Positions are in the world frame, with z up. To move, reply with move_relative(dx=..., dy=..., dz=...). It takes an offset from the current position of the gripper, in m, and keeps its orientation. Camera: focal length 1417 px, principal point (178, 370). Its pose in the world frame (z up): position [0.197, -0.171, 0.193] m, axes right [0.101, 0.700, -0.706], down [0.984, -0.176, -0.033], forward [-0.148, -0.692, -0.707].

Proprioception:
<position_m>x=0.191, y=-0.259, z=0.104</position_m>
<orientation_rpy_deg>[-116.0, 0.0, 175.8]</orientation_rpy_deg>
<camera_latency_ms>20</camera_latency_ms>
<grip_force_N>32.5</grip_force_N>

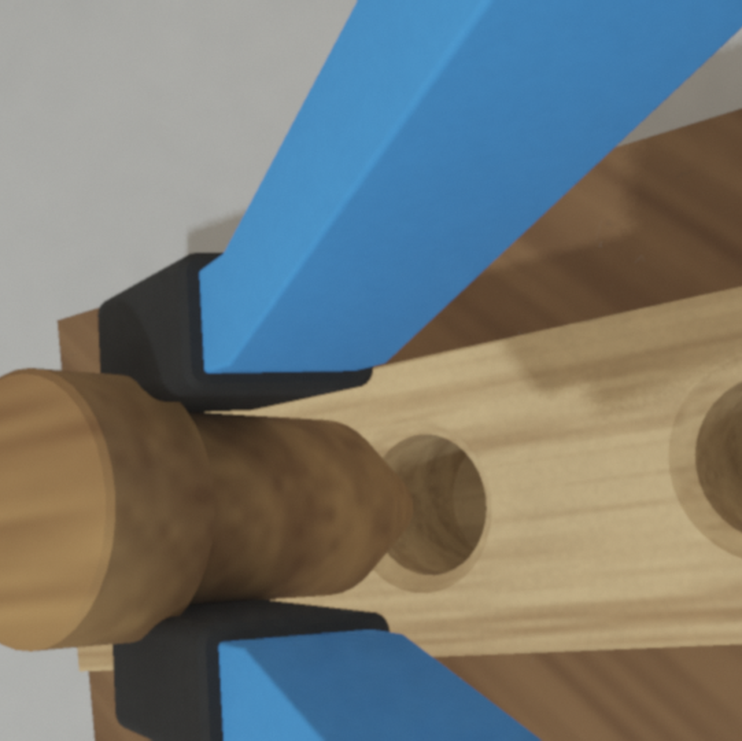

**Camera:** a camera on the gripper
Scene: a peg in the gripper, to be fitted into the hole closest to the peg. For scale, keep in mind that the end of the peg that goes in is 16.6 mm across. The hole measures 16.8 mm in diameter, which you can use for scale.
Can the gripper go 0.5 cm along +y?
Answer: move_relative(dx=0.000, dy=0.005, dz=0.000)

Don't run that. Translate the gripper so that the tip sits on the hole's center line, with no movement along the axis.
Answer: move_relative(dx=-0.001, dy=-0.014, dz=0.000)
